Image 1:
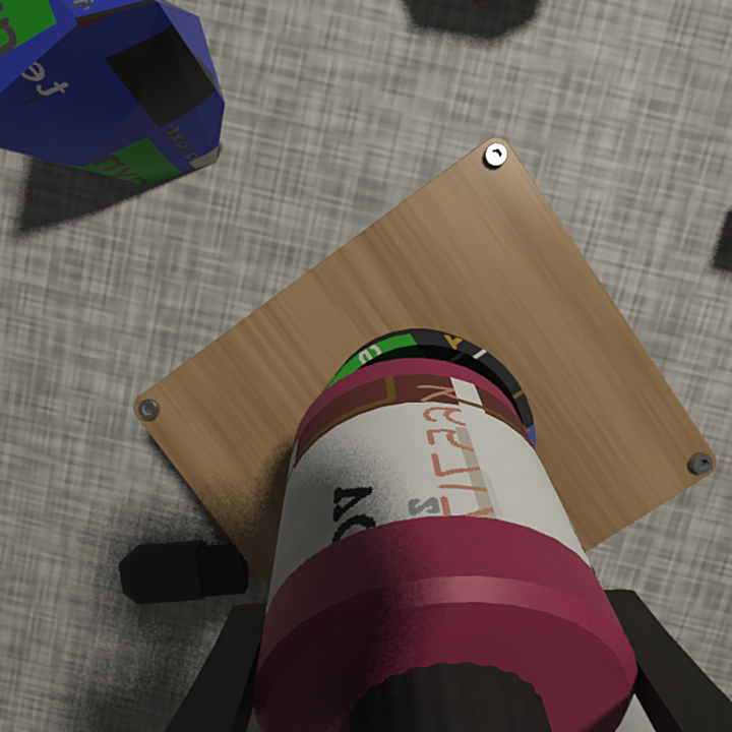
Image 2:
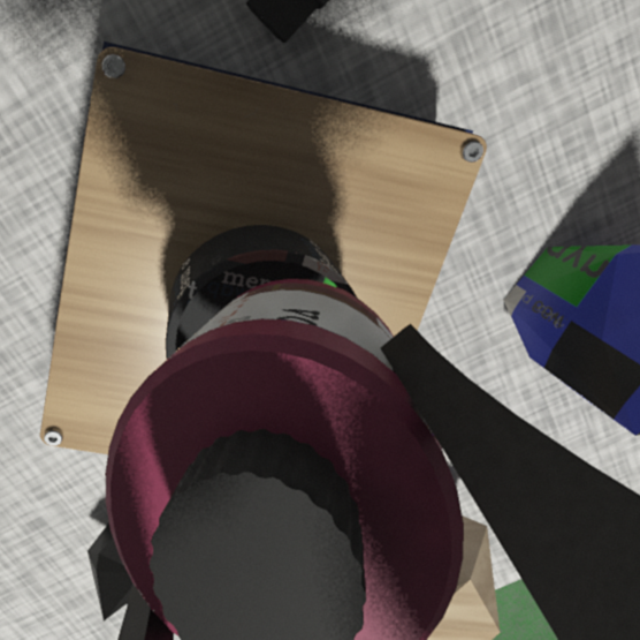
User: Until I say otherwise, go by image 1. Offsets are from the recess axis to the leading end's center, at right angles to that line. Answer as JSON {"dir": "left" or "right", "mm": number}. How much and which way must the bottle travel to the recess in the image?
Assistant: {"dir": "right", "mm": 4.4}
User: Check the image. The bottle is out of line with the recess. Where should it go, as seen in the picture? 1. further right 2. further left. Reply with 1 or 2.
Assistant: 1
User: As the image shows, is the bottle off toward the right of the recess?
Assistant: No
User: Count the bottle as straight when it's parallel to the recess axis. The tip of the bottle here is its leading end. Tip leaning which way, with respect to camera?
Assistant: Toward the camera.
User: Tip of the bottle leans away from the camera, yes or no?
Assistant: No
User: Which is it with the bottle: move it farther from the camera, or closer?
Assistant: Move it farther from the camera, 3.9 mm.
